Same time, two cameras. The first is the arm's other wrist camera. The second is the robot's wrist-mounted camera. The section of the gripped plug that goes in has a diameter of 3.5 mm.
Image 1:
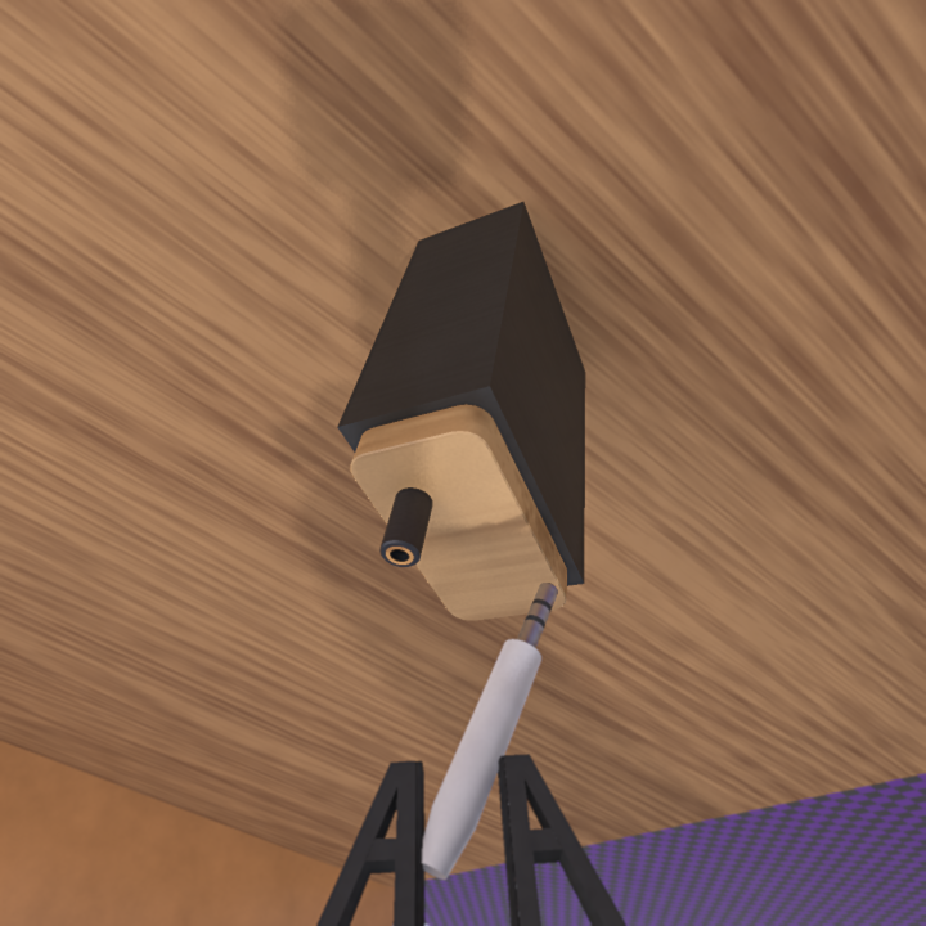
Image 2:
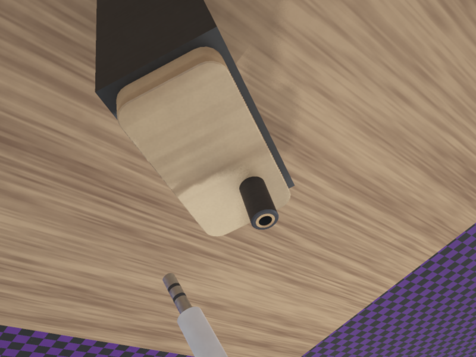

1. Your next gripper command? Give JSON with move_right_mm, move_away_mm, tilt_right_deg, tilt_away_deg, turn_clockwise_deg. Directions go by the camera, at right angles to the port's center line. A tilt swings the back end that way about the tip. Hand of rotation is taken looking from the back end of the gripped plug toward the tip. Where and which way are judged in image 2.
{"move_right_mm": 30.1, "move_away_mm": -2.3, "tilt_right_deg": -16, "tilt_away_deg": -1, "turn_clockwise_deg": 0}
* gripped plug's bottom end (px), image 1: (549, 587)
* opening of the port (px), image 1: (399, 555)
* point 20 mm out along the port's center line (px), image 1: (375, 643)
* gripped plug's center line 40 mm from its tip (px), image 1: (457, 807)
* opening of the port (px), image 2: (265, 220)
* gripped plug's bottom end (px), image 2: (167, 276)
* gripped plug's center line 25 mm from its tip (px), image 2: (208, 352)
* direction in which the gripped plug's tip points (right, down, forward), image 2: [-0.49, -0.56, 0.67]
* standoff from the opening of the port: 8.2 mm
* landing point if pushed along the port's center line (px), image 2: (164, 253)
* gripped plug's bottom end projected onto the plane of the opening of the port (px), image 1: (551, 551)
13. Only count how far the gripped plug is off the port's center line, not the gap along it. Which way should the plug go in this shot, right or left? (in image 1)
It should go left.
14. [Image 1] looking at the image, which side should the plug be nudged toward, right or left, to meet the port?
left
